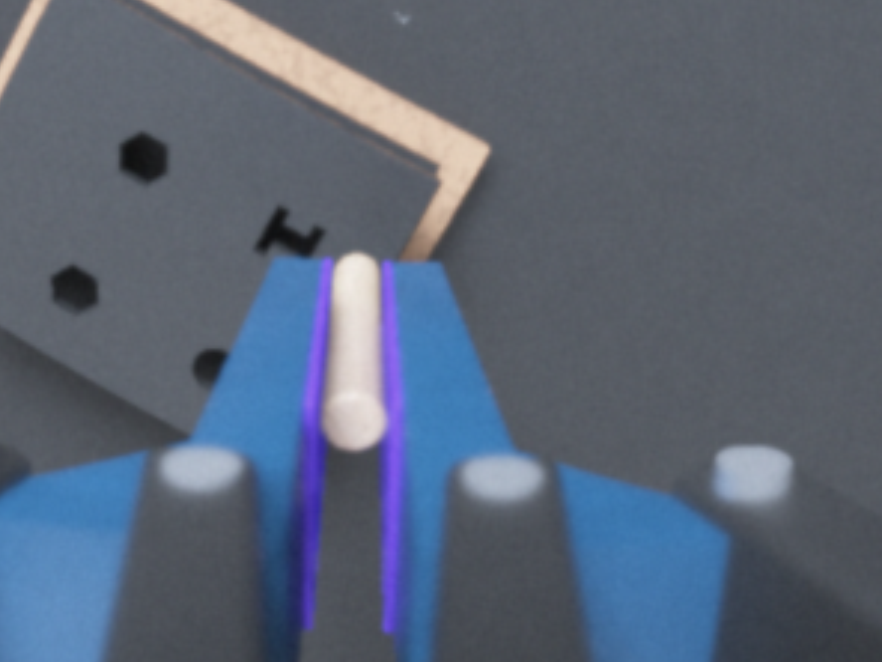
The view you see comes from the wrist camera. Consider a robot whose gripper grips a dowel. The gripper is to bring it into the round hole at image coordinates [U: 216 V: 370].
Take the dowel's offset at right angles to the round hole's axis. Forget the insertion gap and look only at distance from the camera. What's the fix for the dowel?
Move it away from the camera.

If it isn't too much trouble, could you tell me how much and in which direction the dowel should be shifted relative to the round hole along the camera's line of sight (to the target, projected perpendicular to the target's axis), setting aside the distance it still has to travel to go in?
24 mm away from the camera

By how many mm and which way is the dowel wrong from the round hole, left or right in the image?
14 mm right

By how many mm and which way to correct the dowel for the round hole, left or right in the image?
14 mm left

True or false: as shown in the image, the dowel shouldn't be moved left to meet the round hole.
False

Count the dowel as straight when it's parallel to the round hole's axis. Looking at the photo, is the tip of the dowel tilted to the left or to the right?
To the left.

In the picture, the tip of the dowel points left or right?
left
